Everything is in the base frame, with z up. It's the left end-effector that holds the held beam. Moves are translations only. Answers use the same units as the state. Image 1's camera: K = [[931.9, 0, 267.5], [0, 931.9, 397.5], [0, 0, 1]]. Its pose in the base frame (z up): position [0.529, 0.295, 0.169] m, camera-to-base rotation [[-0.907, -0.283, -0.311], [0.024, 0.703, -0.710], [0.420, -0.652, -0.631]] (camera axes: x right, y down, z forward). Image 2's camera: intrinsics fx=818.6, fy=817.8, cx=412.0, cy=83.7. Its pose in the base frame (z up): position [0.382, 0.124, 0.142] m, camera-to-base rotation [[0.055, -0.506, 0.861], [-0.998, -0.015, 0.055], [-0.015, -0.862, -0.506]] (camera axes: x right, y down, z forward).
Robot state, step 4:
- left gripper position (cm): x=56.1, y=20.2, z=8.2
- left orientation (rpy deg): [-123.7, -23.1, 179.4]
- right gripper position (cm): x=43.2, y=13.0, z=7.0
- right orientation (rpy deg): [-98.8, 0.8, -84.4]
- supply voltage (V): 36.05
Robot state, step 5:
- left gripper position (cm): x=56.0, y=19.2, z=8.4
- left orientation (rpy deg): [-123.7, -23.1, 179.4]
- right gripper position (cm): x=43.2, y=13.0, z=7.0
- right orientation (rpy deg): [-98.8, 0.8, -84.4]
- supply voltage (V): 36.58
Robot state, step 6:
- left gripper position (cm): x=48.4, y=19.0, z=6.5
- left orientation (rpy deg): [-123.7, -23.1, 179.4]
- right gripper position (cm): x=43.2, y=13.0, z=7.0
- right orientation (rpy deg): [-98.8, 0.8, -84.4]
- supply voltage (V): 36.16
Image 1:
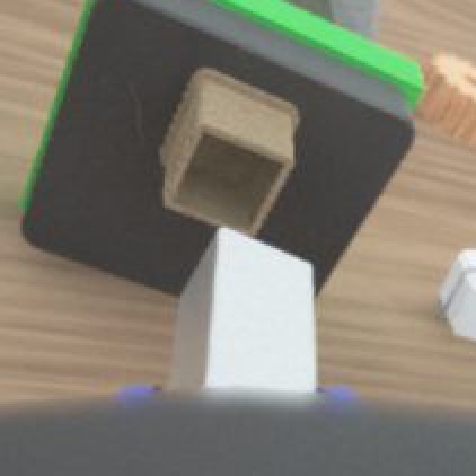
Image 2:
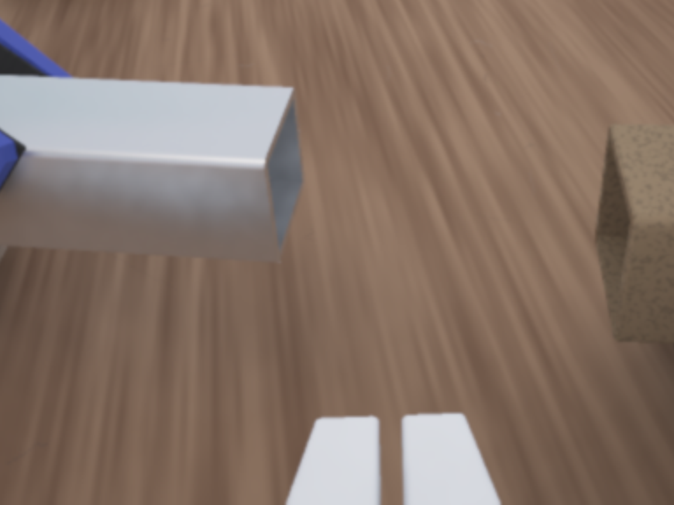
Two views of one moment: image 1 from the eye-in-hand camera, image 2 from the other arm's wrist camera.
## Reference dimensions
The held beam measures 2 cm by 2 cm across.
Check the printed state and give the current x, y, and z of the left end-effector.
x=48.4, y=19.0, z=6.5

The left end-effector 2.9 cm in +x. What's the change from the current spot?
x=2.9, y=0.0, z=0.0
